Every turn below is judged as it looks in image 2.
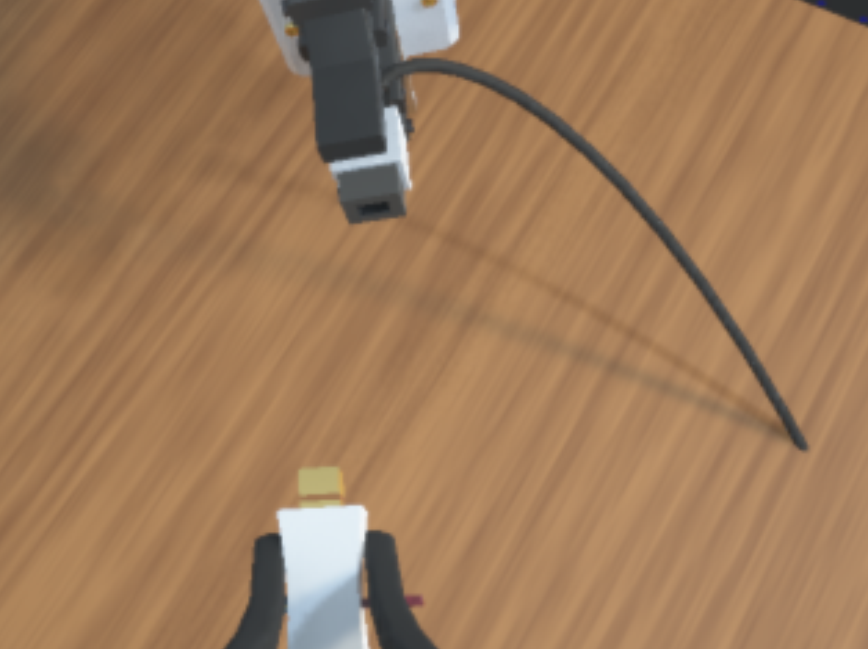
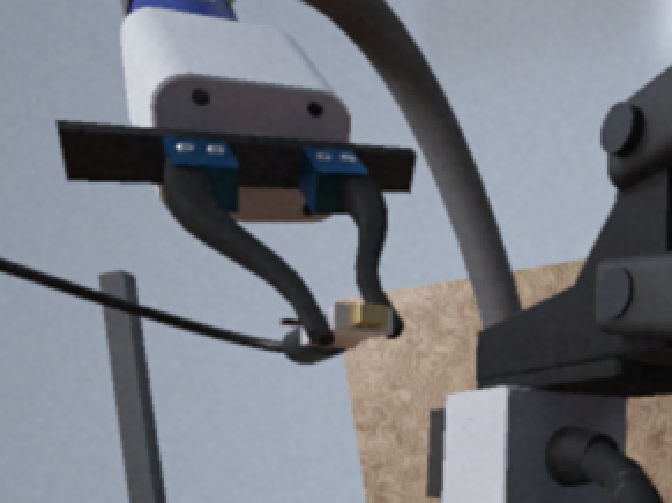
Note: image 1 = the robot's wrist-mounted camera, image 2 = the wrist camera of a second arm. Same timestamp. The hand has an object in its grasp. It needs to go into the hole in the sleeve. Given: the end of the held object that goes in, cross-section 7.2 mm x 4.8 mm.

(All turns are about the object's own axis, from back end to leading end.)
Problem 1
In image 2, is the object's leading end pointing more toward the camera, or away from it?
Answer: Toward

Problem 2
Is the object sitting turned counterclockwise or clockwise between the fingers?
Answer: Clockwise
